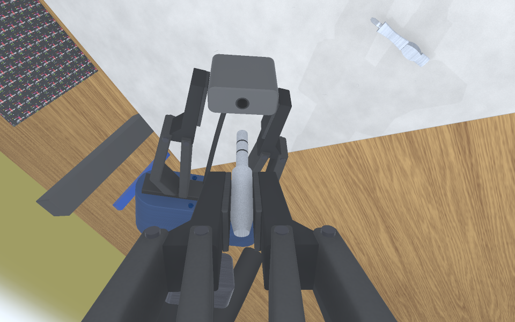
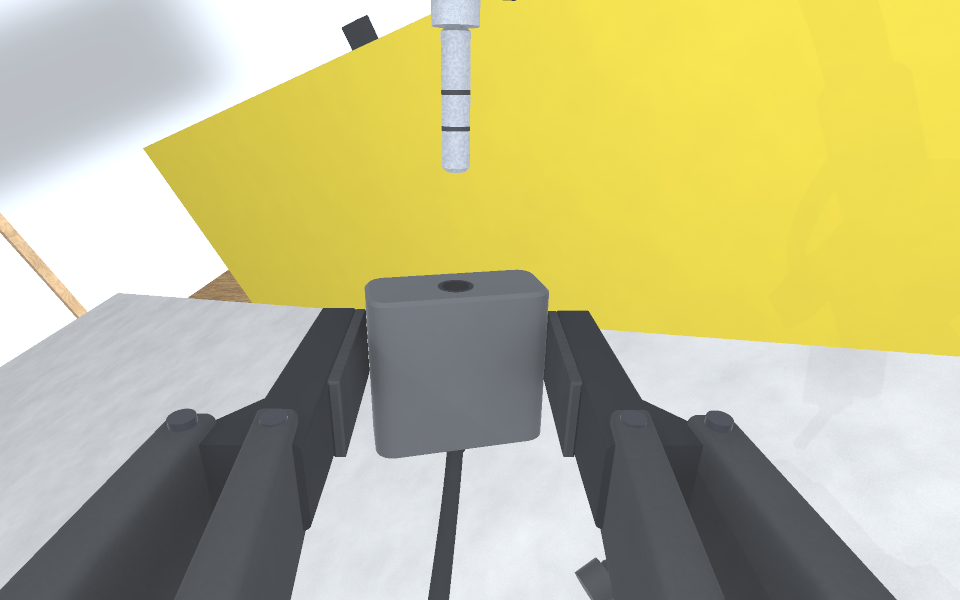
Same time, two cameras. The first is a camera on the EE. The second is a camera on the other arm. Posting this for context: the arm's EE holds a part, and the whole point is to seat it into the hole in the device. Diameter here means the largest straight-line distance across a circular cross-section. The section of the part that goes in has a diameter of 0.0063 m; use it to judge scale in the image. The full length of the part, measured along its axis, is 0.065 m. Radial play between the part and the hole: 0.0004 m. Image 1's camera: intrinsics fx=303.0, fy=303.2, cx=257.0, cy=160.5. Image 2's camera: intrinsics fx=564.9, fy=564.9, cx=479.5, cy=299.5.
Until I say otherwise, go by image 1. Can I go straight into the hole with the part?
Yes. It's lined up and straight, so guide it straight in.
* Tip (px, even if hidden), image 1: (242, 133)
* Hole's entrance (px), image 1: (242, 103)
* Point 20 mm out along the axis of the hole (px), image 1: (242, 123)
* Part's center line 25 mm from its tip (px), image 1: (242, 165)
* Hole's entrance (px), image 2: (455, 286)
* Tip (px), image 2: (455, 171)
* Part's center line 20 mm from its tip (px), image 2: (455, 77)
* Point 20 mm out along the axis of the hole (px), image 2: (455, 205)
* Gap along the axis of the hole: 28.0 mm
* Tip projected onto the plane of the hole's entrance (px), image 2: (456, 286)
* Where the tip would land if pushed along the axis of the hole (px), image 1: (242, 103)
